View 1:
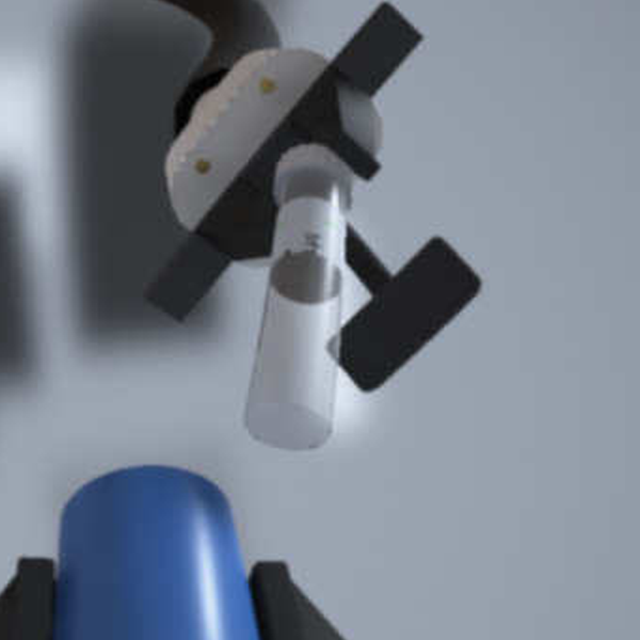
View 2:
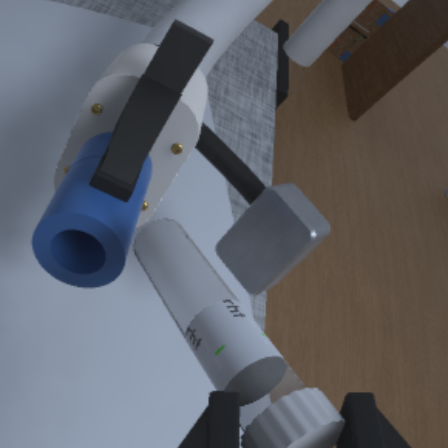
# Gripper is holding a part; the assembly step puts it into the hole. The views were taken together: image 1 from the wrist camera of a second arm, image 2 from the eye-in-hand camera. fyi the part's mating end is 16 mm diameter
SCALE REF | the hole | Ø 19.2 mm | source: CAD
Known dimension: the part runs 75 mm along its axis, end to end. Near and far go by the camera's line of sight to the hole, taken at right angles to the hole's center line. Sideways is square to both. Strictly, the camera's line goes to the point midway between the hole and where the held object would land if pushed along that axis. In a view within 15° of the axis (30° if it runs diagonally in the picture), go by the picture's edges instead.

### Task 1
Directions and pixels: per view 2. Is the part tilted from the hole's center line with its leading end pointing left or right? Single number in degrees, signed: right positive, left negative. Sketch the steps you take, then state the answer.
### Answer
Leading end at (158, 240)
50 mm back along its center line: (242, 364)
If it were straight, that would be at (128, 386)
The difference has a component of 101.2 px right
At about 4.45 px/mm, that's 101.2 / 4.45 = 22.7 mm
Its back end leans asin(22.7 / 50) = 27° that way, so its leading end points left
=> -27
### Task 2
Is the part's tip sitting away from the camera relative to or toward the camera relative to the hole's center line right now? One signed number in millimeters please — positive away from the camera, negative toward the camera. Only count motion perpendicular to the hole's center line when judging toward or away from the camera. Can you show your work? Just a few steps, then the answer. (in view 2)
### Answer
View 2: leading end at (158, 240), hole at (77, 252)
View 1: leading end at (286, 431), hole at (146, 528)
Let g be the gap along the axis, d the offset away from view 2's camera, and s the offset to the right in view 2
s ≈ 22.6 mm
In view 2 it looks -12.0 mm out along the axis: 0.7 g + 0.71 d - 0.08 s = -12.0
In view 1 it looks 26.0 mm across the axis (right is positive): -0.96 d + 0.29 s = 26.0
Solving: g = 6.0 mm, d = -20.3 mm
=> -20.3
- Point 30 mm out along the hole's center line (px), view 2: (51, 322)
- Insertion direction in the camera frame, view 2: [0.00, -0.71, 0.70]
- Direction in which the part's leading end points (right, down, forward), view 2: [-0.50, -0.62, 0.61]
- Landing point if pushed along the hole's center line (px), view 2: (161, 228)
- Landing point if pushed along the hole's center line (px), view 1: (294, 454)
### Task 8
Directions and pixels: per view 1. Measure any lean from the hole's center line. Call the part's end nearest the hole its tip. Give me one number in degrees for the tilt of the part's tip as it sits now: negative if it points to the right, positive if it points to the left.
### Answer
+23°
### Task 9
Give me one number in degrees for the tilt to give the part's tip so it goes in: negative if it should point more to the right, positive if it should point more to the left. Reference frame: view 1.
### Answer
-23°
